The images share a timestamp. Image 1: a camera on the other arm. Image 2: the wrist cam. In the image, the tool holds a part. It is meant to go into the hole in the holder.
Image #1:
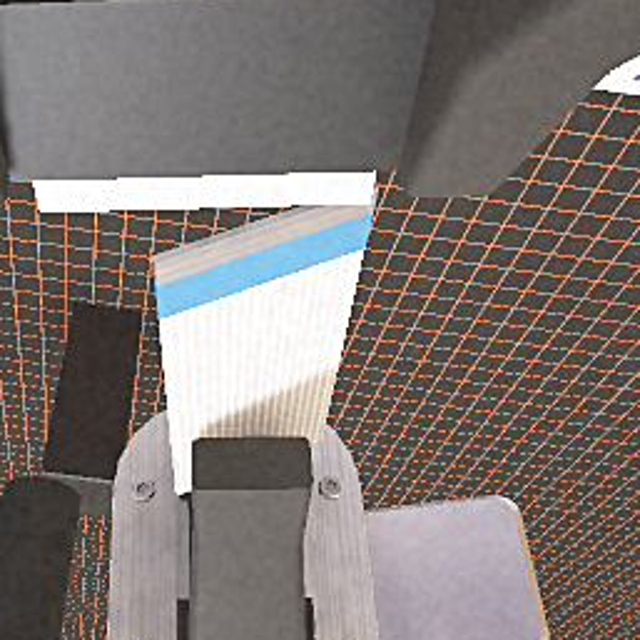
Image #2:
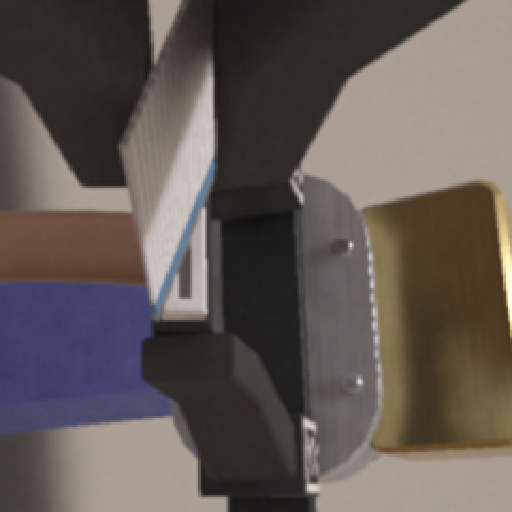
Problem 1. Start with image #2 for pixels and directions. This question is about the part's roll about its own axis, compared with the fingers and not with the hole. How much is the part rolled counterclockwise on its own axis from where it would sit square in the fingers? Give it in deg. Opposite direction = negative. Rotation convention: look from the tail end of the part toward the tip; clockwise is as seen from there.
-21
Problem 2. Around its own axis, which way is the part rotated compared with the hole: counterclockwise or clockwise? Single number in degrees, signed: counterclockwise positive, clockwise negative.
-21
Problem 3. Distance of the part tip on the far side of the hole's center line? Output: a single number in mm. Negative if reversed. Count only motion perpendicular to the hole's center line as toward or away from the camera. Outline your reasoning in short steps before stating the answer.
Image #2: tip at (184, 248), hole at (183, 222)
Image #1: tip at (267, 221), hole at (203, 183)
Let g be the gap along the axis, d the offset away from image #2's camera, and s the offset to the right in image #2
s ≈ 0.7 mm
In image #2 it looks -3.9 mm out along the axis: 0.35 g + 0.94 d - 0.01 s = -3.9
In image #1 it looks 3.8 mm out along the axis: 0.71 g + 0.1 d + 0.7 s = 3.8
Solving: g = 5.5 mm, d = -6.2 mm
So: -6.2
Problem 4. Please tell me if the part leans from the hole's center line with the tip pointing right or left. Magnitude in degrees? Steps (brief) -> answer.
Tip at (184, 248)
50 mm back along its center line: (180, 72)
If it were straight, that would be at (210, 71)
The difference has a component of 29.2 px left
At about 11.13 px/mm, that's 29.2 / 11.13 = 2.6 mm
Its tail end leans asin(2.6 / 50) = 3° that way, so its tip points right
So: 3 degrees right
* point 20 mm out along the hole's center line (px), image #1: (205, 312)
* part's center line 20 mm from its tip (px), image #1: (259, 330)
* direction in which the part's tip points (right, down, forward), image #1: [-0.05, -0.53, -0.84]
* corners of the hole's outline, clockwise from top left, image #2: (176, 150), (188, 150), (190, 297), (178, 297)
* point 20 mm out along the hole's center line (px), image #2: (190, 171)
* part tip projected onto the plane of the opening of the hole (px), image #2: (182, 259)
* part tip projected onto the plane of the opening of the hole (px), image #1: (270, 180)
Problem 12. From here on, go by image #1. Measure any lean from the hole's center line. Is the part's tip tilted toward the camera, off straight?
Yes.
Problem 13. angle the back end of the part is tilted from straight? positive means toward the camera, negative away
-3°
